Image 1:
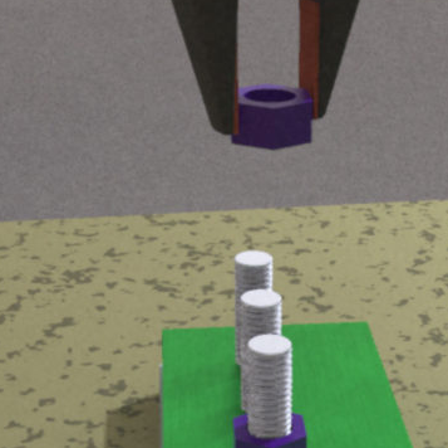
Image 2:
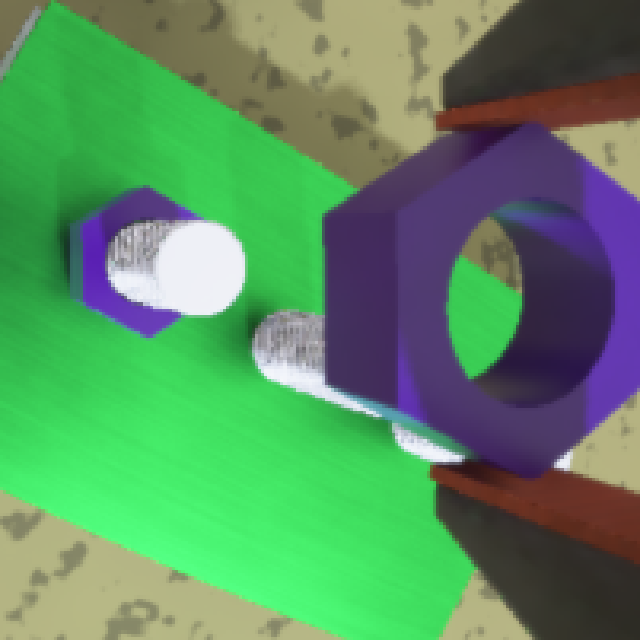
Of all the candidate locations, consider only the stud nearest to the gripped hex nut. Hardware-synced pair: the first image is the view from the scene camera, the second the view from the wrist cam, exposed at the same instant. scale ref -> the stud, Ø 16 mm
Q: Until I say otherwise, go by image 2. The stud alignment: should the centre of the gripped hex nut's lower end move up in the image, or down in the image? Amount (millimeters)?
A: 0 mm

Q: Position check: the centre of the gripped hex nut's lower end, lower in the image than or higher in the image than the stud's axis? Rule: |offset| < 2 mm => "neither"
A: neither

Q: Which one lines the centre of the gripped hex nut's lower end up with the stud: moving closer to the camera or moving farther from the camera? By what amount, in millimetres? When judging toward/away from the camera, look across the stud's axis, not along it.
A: 0 mm
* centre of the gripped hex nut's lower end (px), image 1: [269, 136]
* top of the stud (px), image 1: [269, 343]
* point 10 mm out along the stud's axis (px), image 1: [269, 317]
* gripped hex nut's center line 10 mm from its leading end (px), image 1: [269, 106]
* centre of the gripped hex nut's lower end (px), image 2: [448, 293]
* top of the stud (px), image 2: [201, 268]
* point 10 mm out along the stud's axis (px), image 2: [221, 270]
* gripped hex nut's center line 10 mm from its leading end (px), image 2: [510, 300]
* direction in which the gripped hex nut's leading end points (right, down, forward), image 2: [-0.34, 0.00, 0.94]
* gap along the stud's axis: 75 mm
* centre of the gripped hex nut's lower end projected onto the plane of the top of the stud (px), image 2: [199, 267]
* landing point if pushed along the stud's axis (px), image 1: [269, 344]
